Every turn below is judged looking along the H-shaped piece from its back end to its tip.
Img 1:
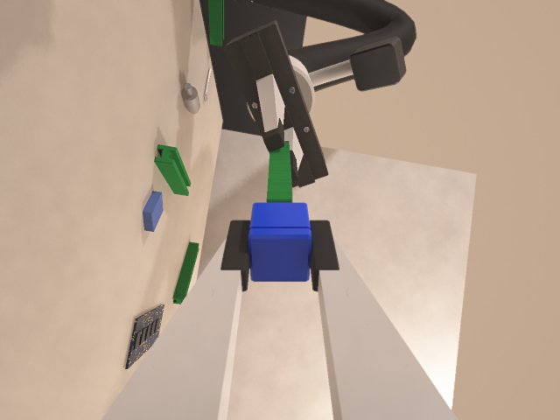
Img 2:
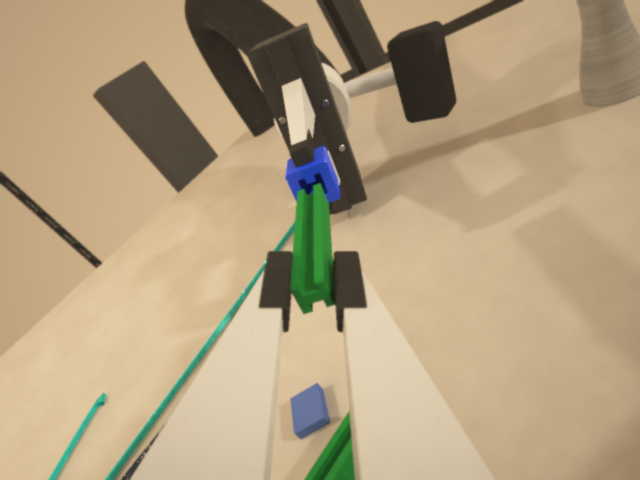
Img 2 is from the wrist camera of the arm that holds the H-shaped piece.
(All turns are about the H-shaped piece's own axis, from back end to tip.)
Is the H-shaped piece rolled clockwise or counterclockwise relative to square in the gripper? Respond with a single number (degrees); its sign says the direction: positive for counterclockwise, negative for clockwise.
22
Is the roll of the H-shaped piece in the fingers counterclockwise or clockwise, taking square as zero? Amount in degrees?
Counterclockwise, 22°
